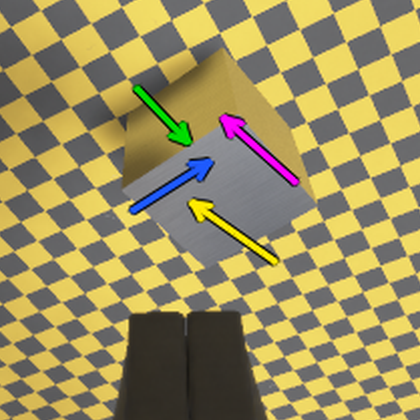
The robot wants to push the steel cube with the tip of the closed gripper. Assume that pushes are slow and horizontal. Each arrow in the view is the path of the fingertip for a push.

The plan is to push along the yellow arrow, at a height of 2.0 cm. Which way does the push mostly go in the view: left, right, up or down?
left

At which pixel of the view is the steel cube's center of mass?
(214, 155)

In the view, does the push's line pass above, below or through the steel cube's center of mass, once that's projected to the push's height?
Below it

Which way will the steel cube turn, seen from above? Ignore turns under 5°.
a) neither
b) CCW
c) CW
c
